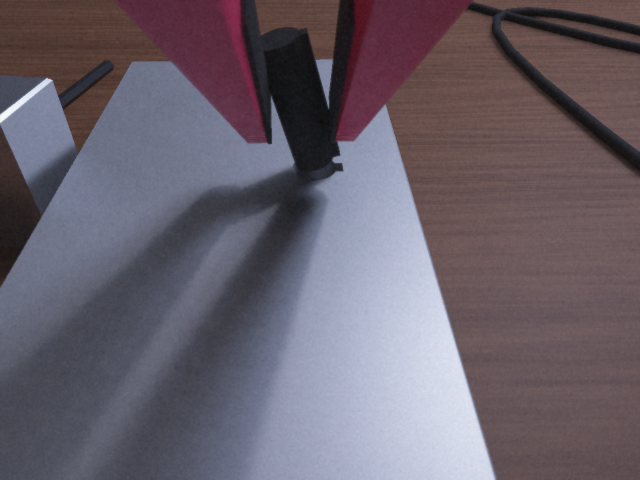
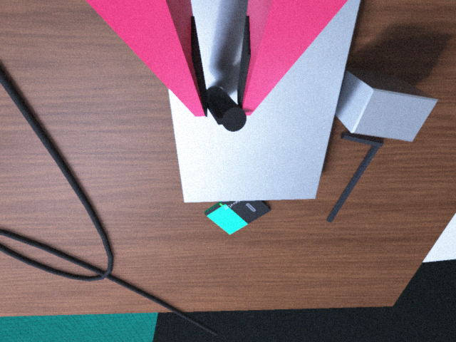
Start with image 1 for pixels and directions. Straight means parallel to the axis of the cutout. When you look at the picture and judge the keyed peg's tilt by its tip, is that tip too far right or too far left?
The tip is too far right.

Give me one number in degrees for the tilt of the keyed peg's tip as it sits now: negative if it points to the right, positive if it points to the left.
-14°

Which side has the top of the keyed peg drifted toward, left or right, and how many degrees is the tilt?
Left, 14°

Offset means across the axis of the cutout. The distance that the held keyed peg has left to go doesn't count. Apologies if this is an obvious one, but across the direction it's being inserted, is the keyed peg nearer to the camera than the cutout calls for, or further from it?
nearer

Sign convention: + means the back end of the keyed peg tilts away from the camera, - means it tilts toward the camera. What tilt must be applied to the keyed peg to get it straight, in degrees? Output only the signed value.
+4
